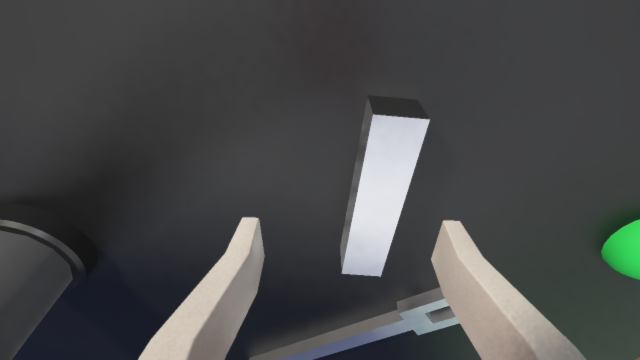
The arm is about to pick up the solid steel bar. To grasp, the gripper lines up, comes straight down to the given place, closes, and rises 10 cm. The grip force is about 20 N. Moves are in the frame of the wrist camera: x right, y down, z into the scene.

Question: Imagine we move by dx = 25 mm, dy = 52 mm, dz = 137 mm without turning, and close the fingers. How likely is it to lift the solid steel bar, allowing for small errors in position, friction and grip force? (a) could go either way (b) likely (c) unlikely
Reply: c
